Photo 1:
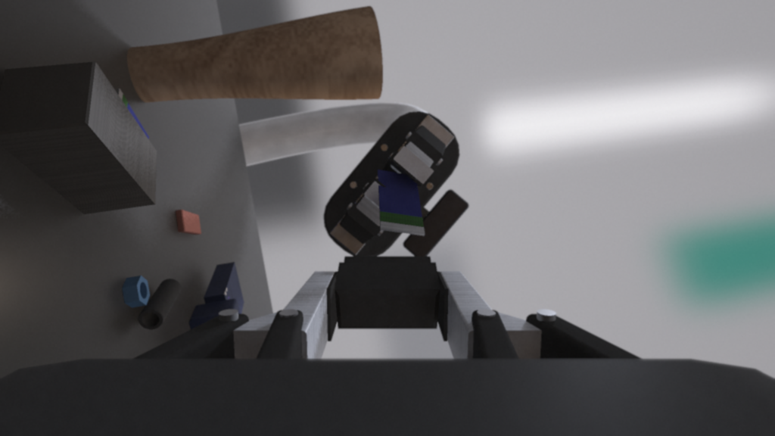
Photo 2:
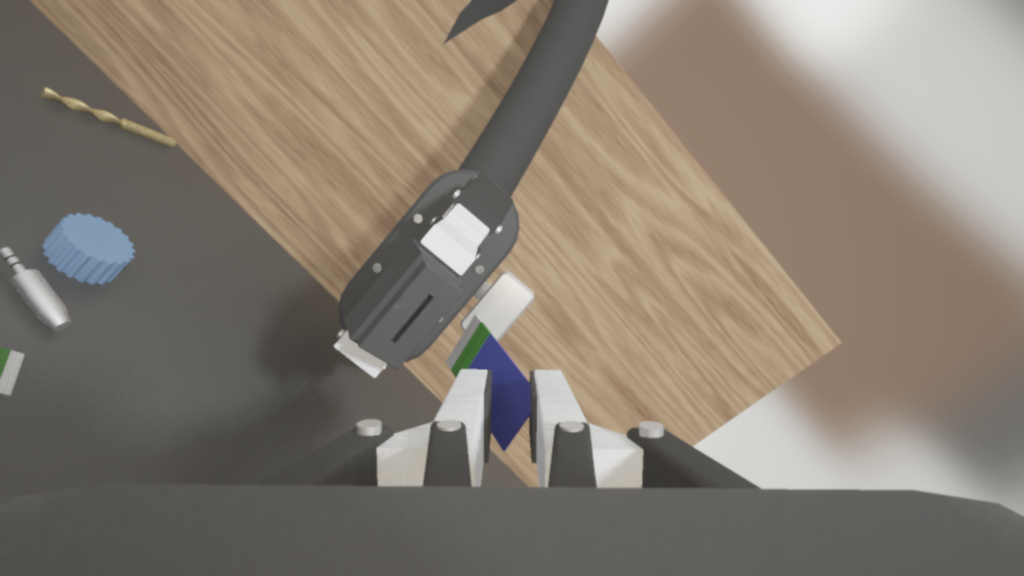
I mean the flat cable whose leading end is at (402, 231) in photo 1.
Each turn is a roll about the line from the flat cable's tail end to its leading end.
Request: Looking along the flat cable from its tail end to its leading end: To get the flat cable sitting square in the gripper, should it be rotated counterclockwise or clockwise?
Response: counterclockwise
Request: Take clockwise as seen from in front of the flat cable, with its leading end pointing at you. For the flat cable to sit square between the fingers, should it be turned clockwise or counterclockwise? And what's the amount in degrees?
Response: 36° clockwise
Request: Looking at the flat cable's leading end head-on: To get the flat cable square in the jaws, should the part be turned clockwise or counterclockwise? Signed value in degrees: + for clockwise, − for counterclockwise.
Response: 36
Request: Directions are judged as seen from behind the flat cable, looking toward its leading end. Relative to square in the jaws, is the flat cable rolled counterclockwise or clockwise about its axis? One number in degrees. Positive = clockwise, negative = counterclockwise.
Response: 36
